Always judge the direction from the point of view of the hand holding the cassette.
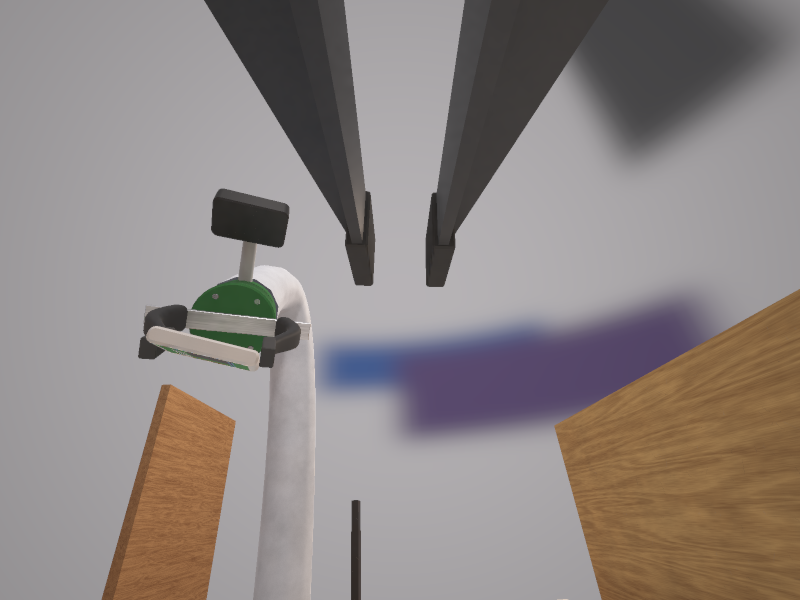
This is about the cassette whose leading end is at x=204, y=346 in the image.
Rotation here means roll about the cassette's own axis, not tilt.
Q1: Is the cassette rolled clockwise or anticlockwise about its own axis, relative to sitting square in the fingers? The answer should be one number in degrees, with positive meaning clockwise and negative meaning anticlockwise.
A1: -10
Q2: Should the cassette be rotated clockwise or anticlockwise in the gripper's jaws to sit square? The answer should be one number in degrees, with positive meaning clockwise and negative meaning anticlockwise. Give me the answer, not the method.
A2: +10
